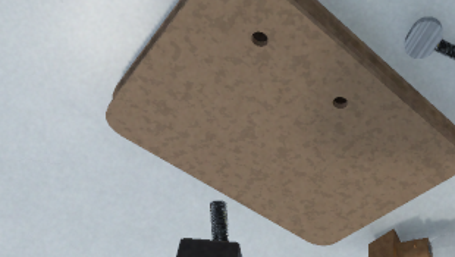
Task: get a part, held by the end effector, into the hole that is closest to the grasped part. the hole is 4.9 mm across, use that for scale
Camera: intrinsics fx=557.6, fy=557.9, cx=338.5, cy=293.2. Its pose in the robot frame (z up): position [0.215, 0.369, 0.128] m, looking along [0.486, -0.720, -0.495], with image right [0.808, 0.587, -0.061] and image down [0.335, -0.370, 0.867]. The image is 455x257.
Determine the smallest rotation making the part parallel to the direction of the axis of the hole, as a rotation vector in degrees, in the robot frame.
[-5, -17, 0]

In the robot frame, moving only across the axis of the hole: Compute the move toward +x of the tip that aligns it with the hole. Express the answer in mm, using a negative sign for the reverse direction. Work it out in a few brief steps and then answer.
Move to the right ≈ 1.8 mm, along [0.95, 0.32, 0.00]
Move further from the camera ≈ 1.1 mm, along [0.32, -0.95, 0.00]
x: 1.8 × 0.95 + 1.1 × 0.32 = 2.1 mm
Answer: 2.1

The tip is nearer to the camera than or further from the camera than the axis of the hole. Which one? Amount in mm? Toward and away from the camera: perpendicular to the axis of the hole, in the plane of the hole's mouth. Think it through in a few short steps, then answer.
Tip at (218,203), hole at (259,39)
Gap along the axis ≈ 62.5 mm
Pushed straight in, it lands at (254,34)
Its miss has a component of 3.2 px nearer to the camera
Scale that way ≈ 2.95 px/mm
Offset = 3.2 / 2.95 = 1.1 mm
Answer: 1.1 mm nearer

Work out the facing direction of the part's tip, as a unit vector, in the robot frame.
[-0.29, 0.09, -0.95]

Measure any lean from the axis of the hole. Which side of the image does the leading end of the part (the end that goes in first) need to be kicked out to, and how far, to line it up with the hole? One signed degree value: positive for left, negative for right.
-14°

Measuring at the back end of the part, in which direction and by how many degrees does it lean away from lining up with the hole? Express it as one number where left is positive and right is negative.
-14°

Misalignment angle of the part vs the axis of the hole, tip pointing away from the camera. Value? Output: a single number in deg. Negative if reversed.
-10

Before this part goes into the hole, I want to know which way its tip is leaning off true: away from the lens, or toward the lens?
Toward the lens

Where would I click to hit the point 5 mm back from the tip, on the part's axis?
(219,223)

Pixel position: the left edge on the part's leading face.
(209,203)

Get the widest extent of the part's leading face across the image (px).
17

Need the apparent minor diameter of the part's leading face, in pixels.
7

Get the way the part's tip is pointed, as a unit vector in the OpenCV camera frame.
[-0.12, -0.96, 0.27]

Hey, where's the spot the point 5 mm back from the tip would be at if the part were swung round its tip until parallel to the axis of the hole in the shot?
(214,220)
